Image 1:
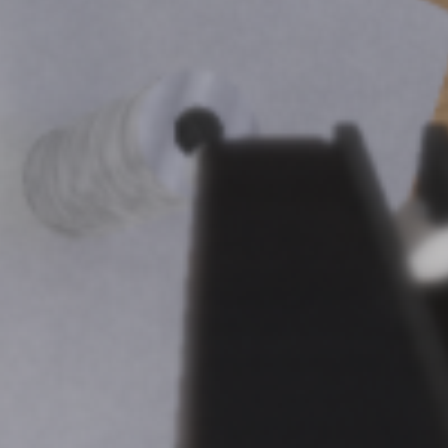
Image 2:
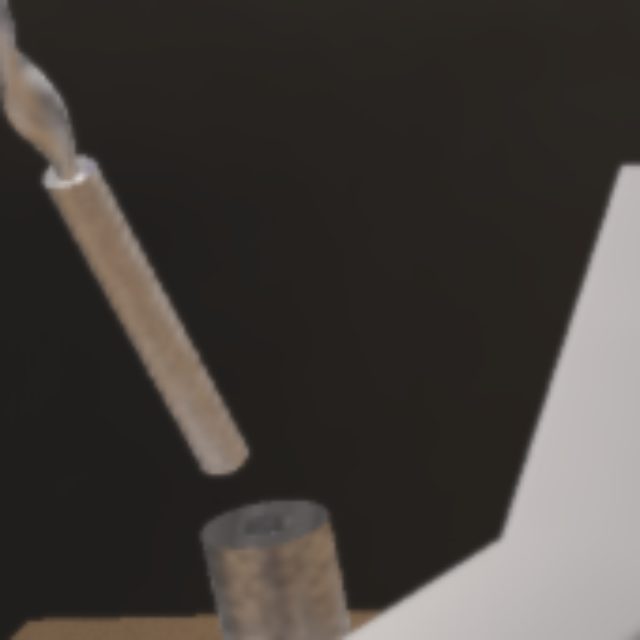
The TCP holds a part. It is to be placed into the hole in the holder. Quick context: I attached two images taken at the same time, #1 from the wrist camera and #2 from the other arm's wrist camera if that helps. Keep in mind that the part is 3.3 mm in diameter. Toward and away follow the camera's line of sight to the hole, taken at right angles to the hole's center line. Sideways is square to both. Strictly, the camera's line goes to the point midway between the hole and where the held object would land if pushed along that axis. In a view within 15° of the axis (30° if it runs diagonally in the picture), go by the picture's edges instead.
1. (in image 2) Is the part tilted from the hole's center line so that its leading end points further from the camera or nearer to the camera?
Further
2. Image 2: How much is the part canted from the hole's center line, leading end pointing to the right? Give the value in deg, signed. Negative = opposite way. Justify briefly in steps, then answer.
Leading end at (226, 461)
30 mm back along its center line: (32, 105)
If it were straight, that would be at (137, 35)
The difference has a component of 114.1 px to the left
At about 16.99 px/mm, that's 114.1 / 16.99 = 6.7 mm
Its rear end leans asin(6.7 / 30) = 13° that way, so its leading end points to the right
Answer: 13
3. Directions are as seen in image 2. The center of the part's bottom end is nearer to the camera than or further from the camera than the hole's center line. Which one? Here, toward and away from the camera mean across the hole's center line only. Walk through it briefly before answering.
Image 2: leading end at (226, 461), hole at (265, 524)
Image 1: leading end at (210, 171), hole at (199, 133)
Let g be the gap along the axis, d the offset away from image 2's camera, and s the offset to the right in image 2
s ≈ -1.7 mm
In image 2 it looks 4.8 mm out along the axis: 0.93 g + 0.36 d = 4.8
In image 1 it looks 2.4 mm across the axis (down is positive): -0.81 d + 0.59 s = 2.4
Solving: g = 6.8 mm, d = -4.2 mm
Answer: Nearer
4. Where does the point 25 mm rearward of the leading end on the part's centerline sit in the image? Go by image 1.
(287, 197)
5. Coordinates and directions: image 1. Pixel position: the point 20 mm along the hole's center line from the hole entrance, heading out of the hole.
(348, 73)
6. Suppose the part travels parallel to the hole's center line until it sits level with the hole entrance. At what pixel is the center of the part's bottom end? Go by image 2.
(245, 549)
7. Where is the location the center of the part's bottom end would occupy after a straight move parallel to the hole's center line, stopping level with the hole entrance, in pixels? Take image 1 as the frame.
(165, 187)
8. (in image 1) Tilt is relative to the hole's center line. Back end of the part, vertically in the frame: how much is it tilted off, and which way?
6°, down
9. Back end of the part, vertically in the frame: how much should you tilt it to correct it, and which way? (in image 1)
6°, up
